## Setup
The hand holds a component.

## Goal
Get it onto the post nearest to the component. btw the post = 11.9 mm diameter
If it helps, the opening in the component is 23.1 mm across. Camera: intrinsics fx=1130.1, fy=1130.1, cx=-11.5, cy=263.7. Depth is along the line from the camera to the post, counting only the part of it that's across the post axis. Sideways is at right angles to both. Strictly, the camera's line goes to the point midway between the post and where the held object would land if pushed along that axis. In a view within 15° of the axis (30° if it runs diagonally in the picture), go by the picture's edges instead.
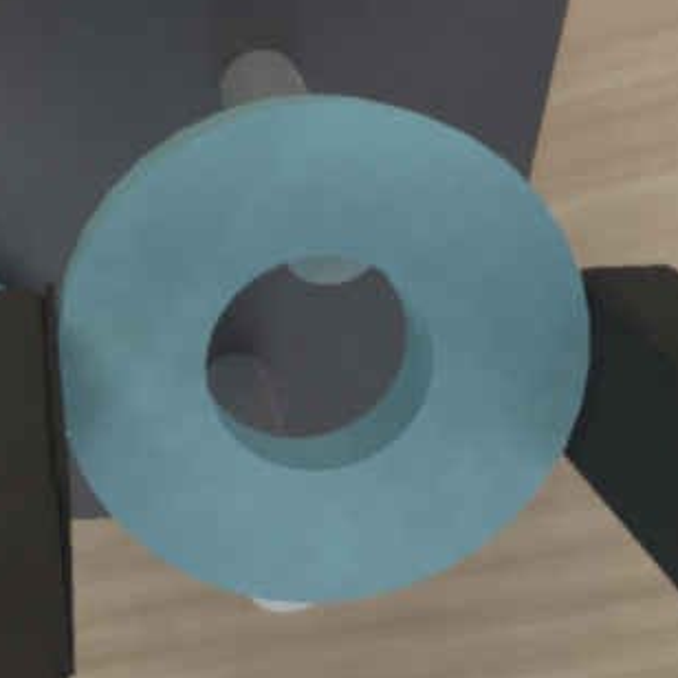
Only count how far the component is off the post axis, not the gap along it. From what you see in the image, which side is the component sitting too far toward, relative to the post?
The left
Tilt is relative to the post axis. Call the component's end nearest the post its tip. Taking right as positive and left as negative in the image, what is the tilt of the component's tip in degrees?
-6°
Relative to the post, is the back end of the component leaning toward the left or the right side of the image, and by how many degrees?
Toward the right side, 6 degrees
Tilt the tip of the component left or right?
Right
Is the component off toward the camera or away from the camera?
away from the camera
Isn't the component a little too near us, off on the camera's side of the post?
No
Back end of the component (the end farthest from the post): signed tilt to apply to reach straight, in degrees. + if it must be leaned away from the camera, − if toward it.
17°
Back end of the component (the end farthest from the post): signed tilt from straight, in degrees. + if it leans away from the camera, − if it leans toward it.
-17°
